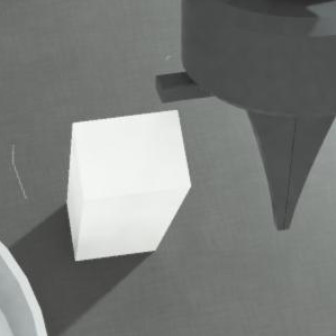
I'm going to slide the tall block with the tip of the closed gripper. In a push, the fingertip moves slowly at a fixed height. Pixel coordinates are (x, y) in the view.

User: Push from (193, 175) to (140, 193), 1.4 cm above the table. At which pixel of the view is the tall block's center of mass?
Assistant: (119, 195)

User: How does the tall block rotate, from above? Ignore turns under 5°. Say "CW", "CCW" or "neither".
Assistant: CCW
